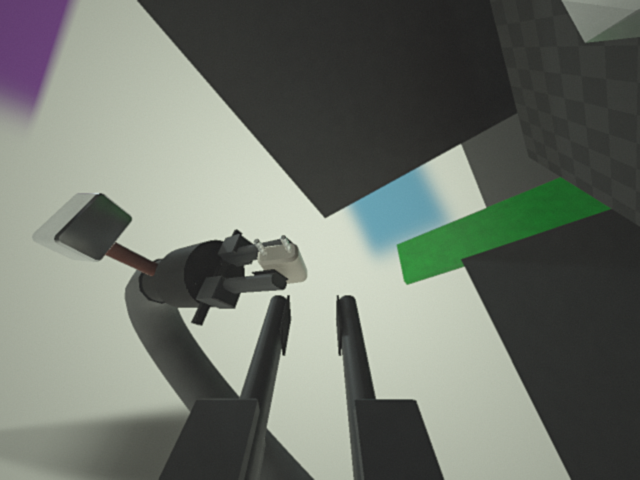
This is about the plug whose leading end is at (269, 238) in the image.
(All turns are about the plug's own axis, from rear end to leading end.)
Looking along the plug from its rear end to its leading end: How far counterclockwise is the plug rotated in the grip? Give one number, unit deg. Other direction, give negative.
-14
